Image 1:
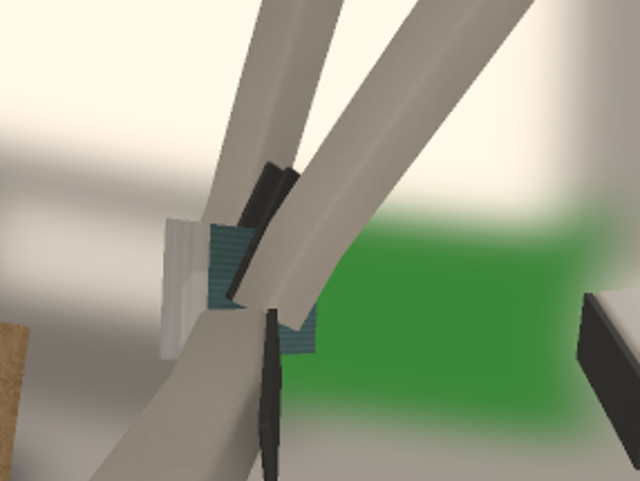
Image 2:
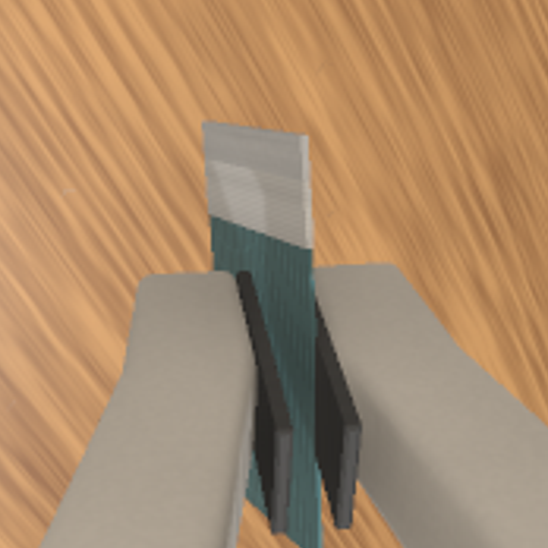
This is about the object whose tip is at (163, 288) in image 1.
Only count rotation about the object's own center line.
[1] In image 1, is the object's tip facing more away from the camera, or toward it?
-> toward

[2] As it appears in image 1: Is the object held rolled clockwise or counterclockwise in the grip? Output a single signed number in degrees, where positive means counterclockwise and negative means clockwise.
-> 15
